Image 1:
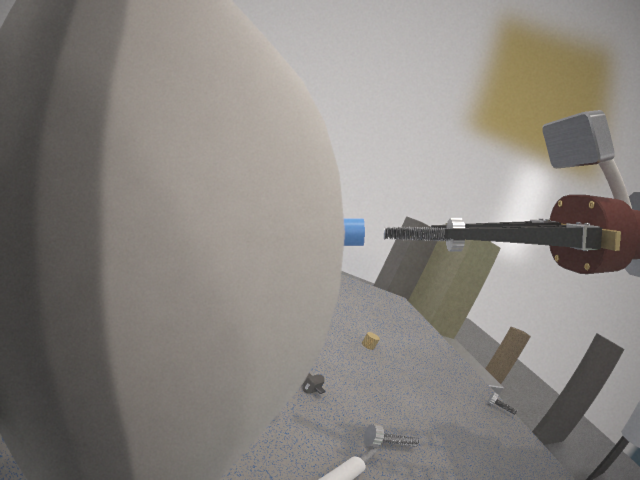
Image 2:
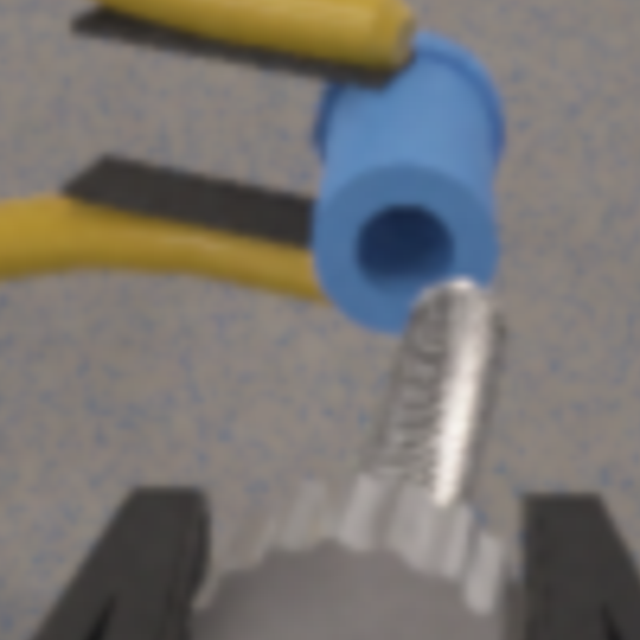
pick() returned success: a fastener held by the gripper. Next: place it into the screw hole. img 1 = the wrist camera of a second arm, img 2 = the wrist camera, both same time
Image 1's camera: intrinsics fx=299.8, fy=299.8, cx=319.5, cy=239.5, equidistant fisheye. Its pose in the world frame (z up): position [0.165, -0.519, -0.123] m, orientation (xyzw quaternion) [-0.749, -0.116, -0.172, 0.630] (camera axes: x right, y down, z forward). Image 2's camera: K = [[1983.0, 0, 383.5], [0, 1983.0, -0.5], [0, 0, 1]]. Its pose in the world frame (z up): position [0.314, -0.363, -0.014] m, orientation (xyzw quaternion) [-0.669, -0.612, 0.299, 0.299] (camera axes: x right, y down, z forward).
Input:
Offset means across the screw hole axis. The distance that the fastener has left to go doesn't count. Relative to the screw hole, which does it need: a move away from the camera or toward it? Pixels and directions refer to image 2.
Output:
toward
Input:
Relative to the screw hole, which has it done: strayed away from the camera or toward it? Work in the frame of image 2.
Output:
away
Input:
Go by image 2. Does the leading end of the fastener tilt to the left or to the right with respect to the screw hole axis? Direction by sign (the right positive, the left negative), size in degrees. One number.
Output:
8
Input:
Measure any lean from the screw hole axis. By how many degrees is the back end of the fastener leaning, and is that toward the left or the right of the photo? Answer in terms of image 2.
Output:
8°, toward the left.
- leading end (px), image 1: (383, 233)
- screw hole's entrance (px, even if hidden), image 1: (363, 232)
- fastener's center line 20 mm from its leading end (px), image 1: (418, 233)
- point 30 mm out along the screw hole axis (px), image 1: (415, 232)
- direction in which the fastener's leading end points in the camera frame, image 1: [-0.98, -0.02, 0.18]
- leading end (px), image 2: (459, 328)
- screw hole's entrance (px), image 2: (404, 251)
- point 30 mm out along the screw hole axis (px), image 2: (397, 428)
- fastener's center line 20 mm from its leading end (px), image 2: (420, 459)
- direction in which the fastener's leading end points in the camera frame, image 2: [0.17, -0.28, 0.95]
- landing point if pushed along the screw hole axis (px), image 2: (458, 262)
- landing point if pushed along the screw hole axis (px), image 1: (362, 232)
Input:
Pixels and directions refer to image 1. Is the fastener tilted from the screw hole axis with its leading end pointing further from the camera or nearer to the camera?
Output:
further
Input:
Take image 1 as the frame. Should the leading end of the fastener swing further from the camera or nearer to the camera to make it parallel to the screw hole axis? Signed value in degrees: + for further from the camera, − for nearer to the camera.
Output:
-8
